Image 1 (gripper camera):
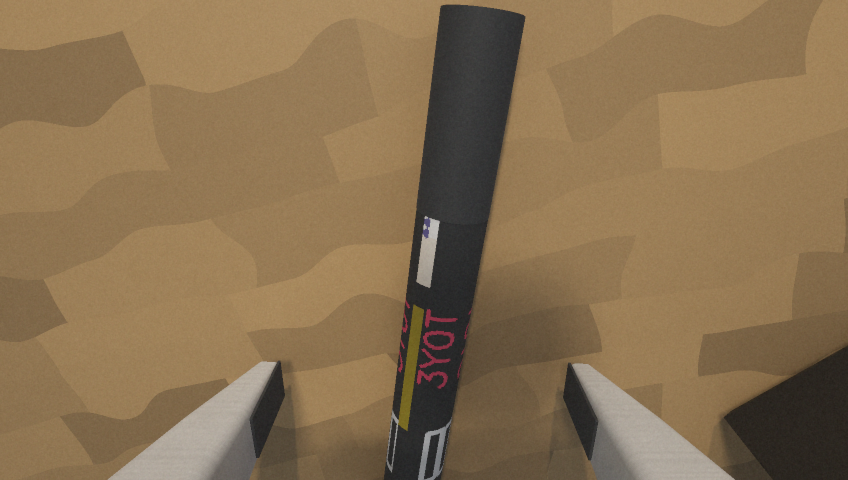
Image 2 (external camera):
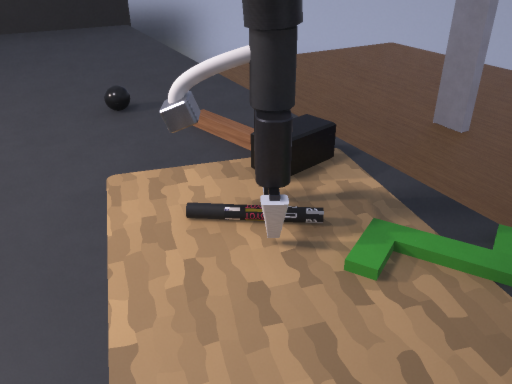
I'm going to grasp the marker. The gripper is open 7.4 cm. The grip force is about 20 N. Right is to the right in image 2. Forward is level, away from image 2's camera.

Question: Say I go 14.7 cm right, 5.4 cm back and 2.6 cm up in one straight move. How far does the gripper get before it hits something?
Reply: All the way
